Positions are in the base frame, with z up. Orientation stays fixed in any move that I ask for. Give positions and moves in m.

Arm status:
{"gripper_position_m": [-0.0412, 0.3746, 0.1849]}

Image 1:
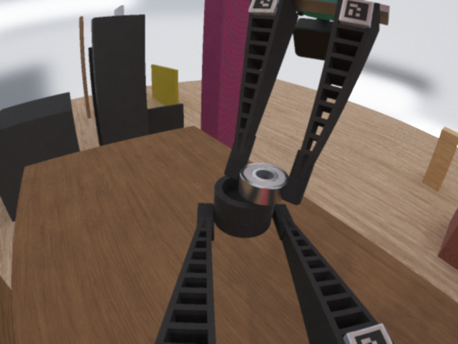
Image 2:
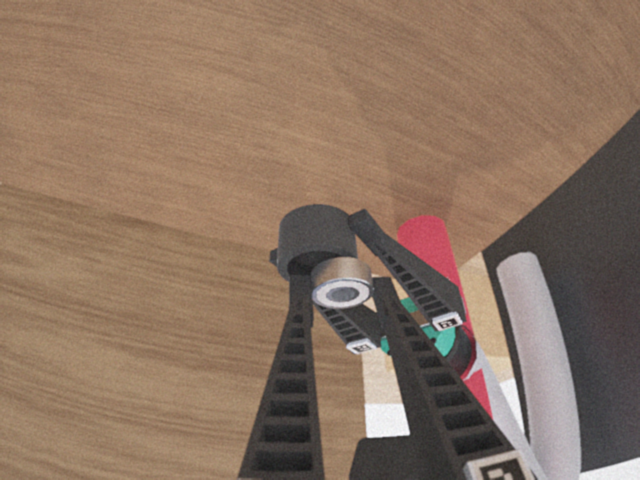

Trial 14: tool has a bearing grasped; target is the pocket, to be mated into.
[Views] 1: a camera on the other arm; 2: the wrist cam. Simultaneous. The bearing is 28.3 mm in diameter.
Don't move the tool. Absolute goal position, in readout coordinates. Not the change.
[-0.0412, 0.3746, 0.1849]
